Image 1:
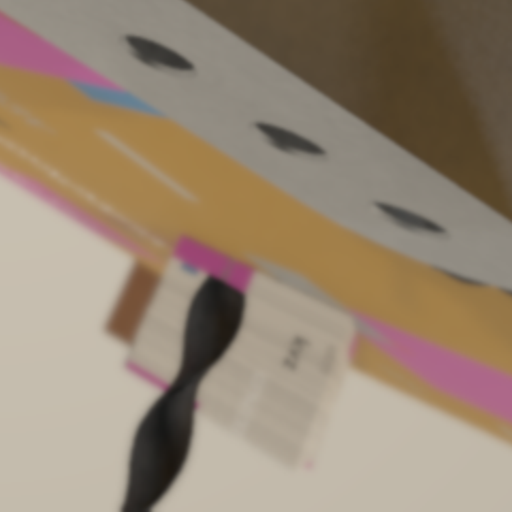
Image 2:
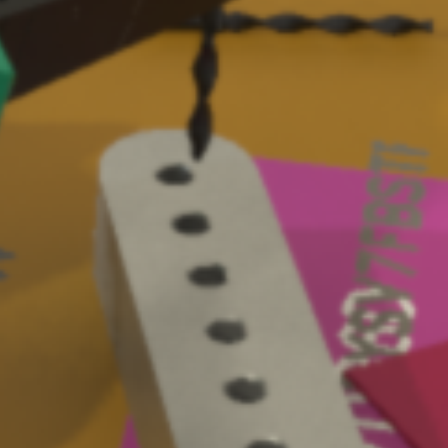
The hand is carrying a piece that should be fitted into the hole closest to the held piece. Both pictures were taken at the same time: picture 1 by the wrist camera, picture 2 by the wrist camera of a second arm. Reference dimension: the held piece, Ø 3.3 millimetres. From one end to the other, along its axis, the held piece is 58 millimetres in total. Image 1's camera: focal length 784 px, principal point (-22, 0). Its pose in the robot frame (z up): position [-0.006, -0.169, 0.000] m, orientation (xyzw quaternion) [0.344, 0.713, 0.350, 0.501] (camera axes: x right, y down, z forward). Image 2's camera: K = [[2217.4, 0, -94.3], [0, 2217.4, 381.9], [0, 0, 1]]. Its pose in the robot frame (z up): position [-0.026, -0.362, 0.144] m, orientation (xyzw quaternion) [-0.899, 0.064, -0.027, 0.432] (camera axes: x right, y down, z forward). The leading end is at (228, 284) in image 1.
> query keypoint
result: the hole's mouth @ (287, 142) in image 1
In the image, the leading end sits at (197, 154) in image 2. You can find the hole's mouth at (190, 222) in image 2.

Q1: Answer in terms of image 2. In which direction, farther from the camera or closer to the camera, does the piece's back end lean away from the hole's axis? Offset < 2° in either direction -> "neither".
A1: neither
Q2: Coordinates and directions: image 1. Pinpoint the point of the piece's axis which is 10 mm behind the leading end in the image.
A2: (162, 440)
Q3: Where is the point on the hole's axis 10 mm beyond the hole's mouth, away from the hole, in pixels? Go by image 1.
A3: (228, 283)
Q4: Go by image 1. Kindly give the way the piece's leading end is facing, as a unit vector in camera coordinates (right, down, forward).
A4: [0.47, -0.85, 0.25]
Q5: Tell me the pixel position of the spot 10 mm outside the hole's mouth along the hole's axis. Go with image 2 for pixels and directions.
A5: (196, 155)
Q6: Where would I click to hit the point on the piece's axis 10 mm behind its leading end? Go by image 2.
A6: (203, 84)
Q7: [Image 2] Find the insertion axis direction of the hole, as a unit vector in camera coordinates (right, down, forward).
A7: [0.01, 0.78, 0.63]
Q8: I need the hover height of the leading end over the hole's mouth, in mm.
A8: 10.1
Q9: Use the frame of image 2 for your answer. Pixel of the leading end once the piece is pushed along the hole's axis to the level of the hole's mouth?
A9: (191, 222)
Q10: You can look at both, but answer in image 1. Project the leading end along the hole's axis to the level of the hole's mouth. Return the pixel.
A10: (287, 142)
